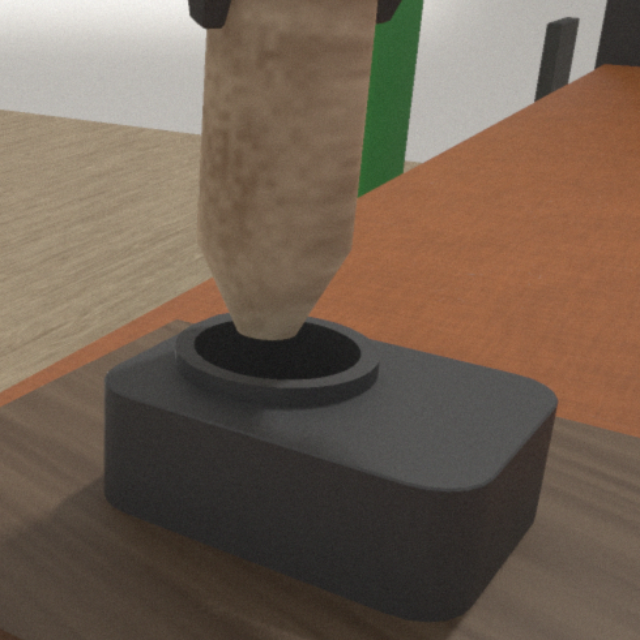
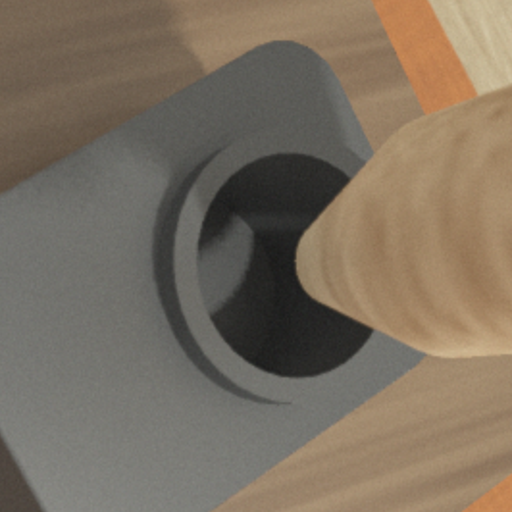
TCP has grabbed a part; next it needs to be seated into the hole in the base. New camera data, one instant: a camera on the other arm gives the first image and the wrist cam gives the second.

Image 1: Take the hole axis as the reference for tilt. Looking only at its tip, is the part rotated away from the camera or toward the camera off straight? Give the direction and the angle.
Toward the camera, 2°
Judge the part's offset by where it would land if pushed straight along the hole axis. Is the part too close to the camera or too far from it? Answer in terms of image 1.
Too far
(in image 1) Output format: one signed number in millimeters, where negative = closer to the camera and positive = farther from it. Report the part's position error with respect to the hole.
3.2
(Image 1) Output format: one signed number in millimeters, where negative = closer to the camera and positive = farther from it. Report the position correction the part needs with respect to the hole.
-3.2
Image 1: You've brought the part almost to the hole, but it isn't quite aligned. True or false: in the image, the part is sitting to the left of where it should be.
True
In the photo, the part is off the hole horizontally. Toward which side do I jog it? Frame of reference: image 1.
The right side
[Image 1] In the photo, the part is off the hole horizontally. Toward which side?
The left side
